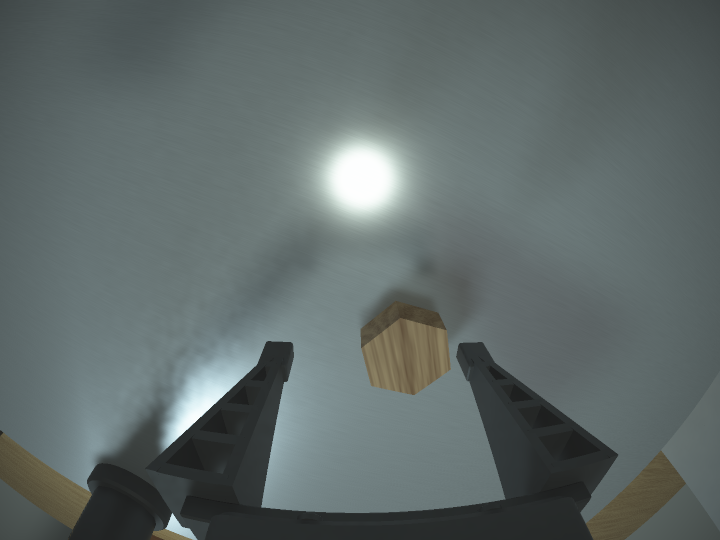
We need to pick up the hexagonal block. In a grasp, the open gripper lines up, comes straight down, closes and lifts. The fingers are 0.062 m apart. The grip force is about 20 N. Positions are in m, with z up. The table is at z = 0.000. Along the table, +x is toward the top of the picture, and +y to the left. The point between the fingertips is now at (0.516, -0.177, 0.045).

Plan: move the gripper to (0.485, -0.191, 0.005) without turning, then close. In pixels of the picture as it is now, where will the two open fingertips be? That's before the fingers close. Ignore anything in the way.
(337, 356) and (455, 355)

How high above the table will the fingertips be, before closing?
0.005 m

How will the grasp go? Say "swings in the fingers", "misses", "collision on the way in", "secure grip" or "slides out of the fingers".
secure grip

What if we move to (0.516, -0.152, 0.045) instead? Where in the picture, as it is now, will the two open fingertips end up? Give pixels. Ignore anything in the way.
(231, 347) and (393, 352)

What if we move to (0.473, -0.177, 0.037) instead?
(305, 416) and (439, 416)
